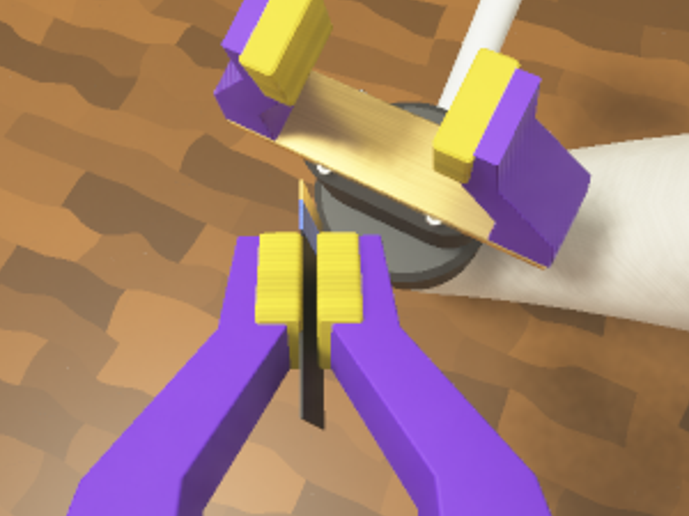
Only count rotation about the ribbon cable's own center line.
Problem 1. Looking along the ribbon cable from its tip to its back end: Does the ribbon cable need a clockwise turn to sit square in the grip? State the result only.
No
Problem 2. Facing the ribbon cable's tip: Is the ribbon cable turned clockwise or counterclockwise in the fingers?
Clockwise
